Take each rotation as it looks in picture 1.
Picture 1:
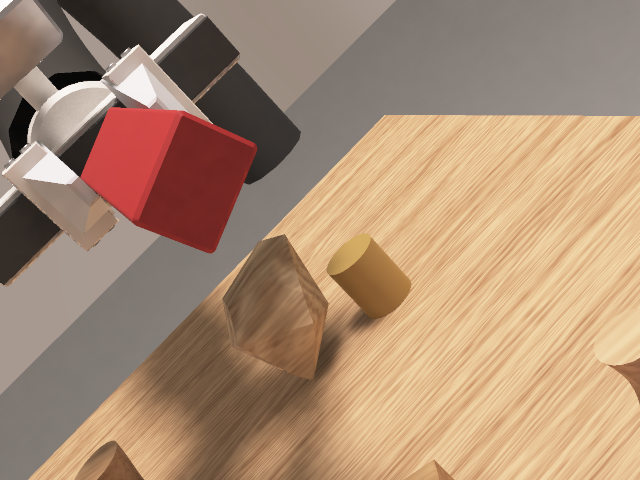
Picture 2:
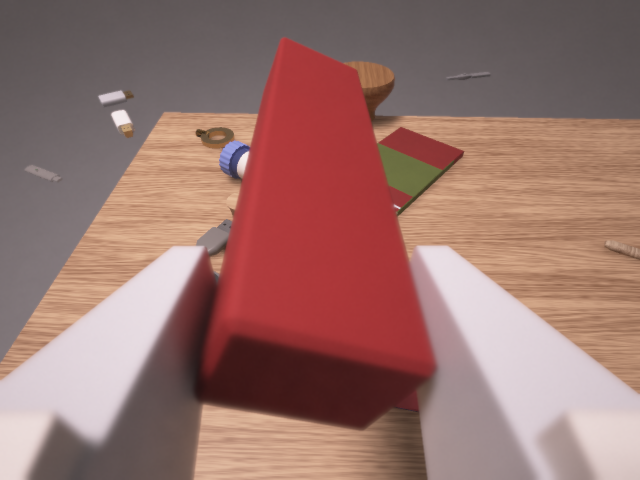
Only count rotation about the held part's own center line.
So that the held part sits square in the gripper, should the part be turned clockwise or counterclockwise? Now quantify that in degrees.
Clockwise, 23 degrees
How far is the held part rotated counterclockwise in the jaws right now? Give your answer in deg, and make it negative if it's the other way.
23
